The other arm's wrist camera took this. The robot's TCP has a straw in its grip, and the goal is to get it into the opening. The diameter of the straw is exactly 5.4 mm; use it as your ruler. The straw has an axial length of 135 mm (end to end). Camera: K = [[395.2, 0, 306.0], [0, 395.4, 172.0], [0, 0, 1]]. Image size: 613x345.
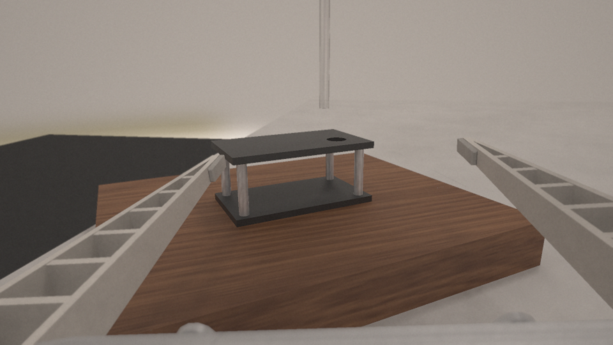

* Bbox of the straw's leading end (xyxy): [319, 107, 329, 108]
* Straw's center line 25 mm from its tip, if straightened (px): (324, 58)
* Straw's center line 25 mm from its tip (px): (324, 58)
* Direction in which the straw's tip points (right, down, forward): [0.01, 0.97, 0.25]
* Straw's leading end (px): (324, 108)
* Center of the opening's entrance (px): (336, 139)
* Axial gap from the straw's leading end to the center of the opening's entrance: 16.9 mm
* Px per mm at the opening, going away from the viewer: 0.4
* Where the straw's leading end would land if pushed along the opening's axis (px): (324, 139)
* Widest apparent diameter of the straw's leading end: 10 px
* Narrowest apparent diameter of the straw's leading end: 1 px
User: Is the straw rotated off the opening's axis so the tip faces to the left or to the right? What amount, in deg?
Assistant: 0.1 degrees left
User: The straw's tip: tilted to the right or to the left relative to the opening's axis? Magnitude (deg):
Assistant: 0.1 degrees left
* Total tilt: 1.8 degrees
